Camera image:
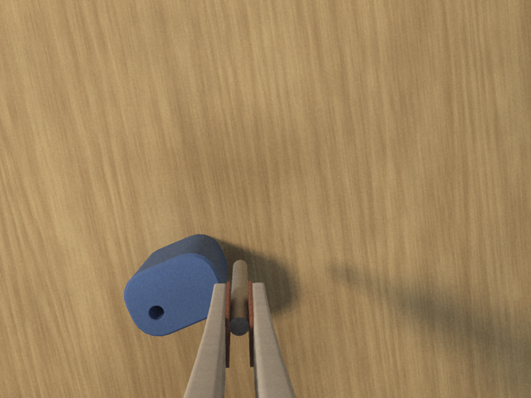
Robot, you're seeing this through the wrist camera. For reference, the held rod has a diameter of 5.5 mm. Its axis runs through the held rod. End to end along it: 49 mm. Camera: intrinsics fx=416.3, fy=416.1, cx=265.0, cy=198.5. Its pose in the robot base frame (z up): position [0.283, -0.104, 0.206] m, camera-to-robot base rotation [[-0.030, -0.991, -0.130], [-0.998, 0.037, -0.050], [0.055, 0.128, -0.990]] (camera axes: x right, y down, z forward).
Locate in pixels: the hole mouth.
[156, 313]

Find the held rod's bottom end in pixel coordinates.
[240, 266]

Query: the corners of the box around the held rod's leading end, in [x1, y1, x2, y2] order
[233, 259, 247, 273]

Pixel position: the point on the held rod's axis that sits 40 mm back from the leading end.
[239, 311]

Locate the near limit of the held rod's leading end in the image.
[242, 260]

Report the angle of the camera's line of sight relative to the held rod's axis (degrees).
19 degrees

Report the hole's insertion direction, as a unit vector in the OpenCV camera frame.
[-0.05, -0.13, 0.99]

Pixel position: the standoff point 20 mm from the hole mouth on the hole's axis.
[145, 334]

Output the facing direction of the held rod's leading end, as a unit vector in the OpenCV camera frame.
[-0.05, -0.17, 0.98]

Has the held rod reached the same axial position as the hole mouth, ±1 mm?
no

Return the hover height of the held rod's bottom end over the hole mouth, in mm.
9.6 mm

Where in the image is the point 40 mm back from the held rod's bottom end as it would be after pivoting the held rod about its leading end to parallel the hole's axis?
[239, 305]

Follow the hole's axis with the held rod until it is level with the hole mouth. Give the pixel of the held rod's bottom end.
[240, 260]

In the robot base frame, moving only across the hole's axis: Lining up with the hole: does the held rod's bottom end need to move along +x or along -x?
-x

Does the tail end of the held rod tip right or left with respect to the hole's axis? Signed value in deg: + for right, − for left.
1

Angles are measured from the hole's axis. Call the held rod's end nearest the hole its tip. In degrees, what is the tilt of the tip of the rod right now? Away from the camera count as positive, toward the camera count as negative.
-2°

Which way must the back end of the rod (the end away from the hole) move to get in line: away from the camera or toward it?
Toward it

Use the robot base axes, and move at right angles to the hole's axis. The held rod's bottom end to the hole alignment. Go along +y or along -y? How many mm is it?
+y, 35.5 mm

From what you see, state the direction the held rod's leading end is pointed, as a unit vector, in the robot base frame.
[0.05, 0.00, -1.00]

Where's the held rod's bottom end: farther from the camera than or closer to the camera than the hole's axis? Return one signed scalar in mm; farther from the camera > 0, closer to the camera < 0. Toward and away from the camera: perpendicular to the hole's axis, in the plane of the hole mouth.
-31.7

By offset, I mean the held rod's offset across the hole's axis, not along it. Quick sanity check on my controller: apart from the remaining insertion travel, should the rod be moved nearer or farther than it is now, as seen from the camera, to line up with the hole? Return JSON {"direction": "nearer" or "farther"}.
{"direction": "farther"}

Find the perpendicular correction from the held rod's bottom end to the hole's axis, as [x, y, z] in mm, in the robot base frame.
[-21.1, 35.5, 0.0]
